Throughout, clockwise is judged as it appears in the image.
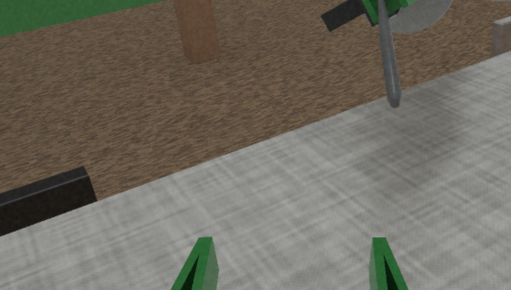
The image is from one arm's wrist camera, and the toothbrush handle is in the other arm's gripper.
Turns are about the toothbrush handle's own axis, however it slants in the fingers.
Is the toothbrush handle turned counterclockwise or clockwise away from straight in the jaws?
Clockwise
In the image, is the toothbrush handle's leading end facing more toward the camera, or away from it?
Toward
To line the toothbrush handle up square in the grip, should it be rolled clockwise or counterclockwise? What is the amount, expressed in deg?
28° counterclockwise
